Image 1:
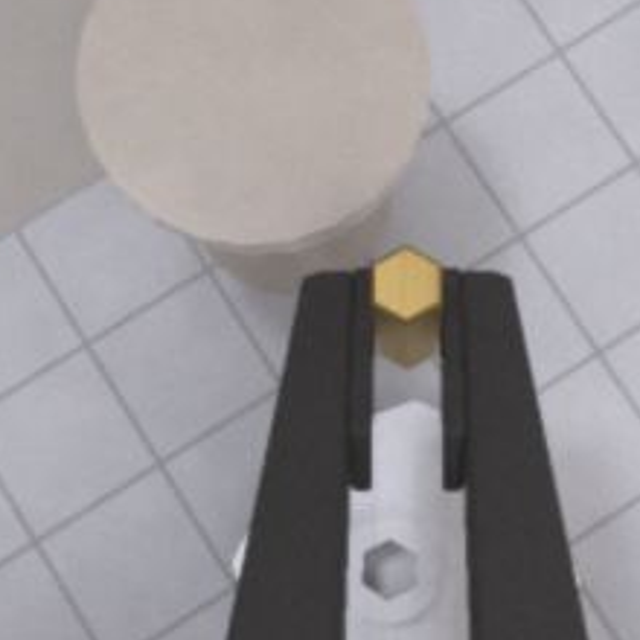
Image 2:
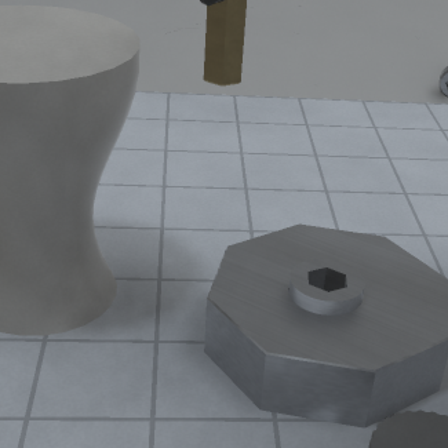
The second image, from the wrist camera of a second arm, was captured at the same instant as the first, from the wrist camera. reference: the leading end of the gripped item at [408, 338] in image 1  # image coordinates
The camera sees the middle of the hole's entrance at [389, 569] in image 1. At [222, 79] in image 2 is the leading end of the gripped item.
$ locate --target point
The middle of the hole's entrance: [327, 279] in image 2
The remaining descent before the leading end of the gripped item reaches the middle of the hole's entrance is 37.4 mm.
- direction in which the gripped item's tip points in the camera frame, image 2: [-0.08, 0.84, 0.54]
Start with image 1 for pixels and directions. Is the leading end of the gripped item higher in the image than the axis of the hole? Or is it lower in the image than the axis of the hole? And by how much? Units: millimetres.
30.6 mm higher
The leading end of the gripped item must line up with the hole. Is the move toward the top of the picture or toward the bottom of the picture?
down
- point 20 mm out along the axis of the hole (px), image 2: [339, 198]
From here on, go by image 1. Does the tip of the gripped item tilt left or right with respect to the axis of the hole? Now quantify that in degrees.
0 degrees
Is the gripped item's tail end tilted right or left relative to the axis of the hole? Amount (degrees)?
0 degrees
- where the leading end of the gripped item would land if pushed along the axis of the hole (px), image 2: [214, 231]
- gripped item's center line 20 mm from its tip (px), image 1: [407, 312]
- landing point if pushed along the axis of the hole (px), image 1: [408, 377]
